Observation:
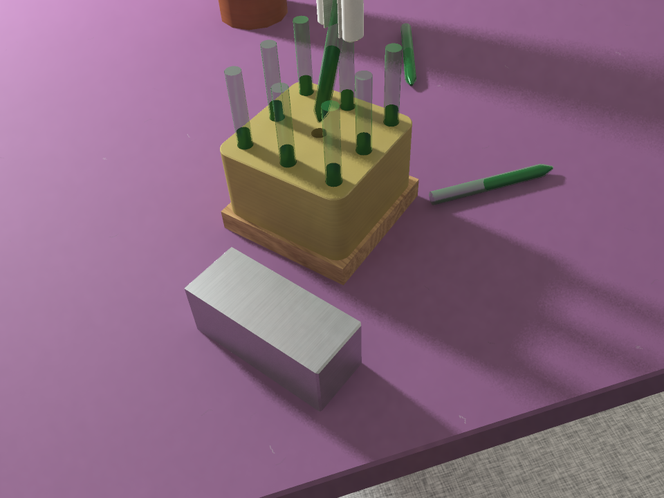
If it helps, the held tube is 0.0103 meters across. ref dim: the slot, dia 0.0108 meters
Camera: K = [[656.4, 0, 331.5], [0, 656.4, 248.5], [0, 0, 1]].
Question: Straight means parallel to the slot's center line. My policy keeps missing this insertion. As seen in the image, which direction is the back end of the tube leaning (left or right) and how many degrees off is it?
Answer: Right, 11 degrees
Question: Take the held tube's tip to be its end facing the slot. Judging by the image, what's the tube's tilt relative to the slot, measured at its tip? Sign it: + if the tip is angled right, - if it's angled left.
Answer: -11°
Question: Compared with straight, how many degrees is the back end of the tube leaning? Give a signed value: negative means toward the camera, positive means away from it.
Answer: -6°
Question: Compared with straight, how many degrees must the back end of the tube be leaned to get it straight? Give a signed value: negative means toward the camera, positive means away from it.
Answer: +6°
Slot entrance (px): (319, 133)
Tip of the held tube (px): (319, 121)
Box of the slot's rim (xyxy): [311, 128, 327, 138]
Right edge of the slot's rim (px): (327, 132)
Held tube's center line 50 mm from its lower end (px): (331, 58)
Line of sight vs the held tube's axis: 49°
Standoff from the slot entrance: 8.5 mm
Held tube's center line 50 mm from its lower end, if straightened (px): (314, 53)
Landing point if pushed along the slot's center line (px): (319, 132)
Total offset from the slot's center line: 1.0 mm
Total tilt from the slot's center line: 12°
